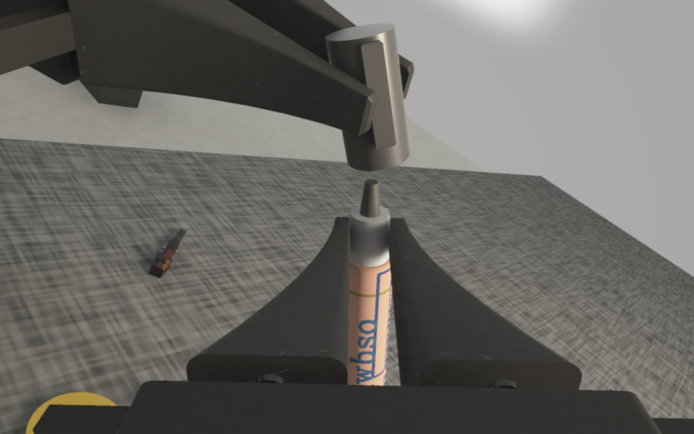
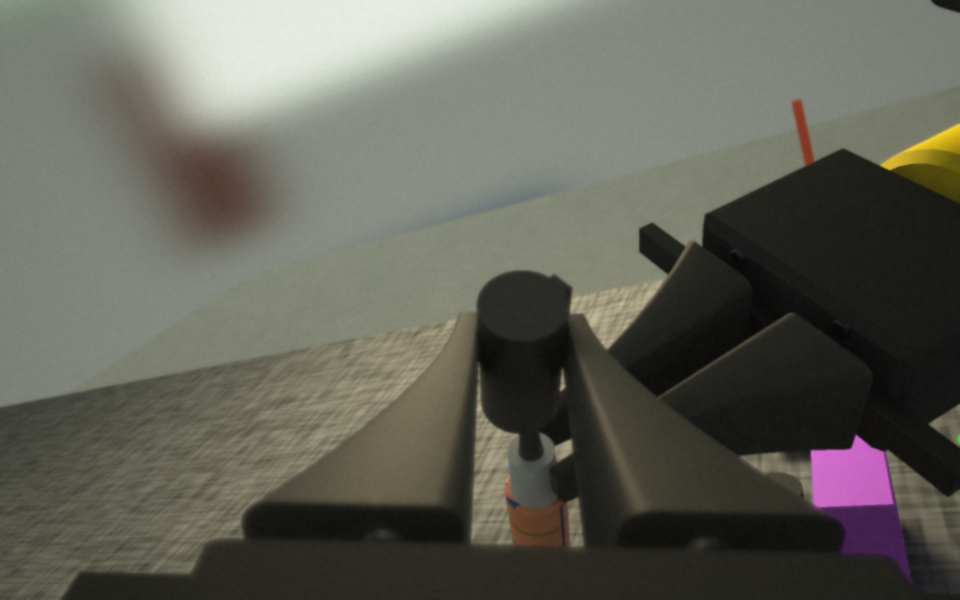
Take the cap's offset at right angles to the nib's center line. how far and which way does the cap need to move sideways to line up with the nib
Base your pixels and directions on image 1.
1.6 mm left
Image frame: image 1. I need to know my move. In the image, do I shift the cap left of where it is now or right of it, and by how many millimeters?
Left of it, 1.6 mm
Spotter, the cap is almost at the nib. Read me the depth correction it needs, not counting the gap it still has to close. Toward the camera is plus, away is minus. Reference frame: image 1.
+0.8 mm
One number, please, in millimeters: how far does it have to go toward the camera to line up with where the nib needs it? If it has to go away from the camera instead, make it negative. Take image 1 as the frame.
+0.8 mm
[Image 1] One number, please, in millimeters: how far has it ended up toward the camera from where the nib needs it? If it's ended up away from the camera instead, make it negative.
-0.8 mm
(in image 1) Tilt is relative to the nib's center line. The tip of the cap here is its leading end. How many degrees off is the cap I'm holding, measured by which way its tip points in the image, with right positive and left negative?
11°
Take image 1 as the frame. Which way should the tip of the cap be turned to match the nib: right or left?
Left
